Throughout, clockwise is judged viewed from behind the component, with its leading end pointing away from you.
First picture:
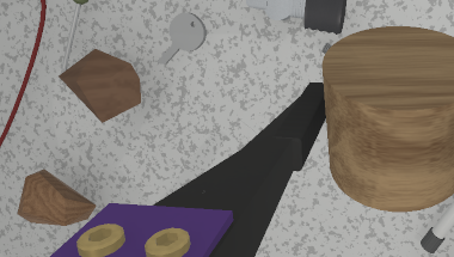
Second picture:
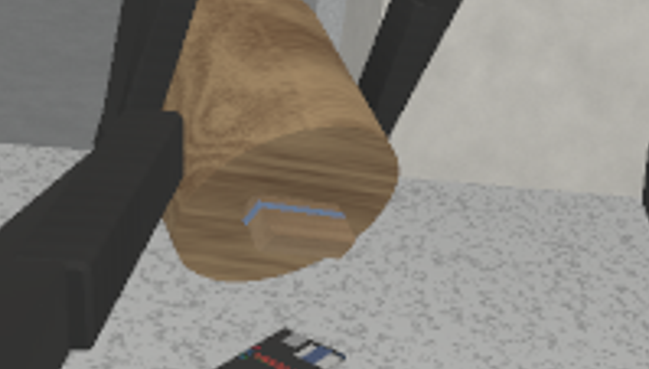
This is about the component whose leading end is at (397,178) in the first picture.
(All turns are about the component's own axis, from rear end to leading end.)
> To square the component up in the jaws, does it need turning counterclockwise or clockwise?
clockwise
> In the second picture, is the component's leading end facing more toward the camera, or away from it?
toward
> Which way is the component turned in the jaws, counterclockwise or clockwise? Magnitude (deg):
counterclockwise, 8 deg
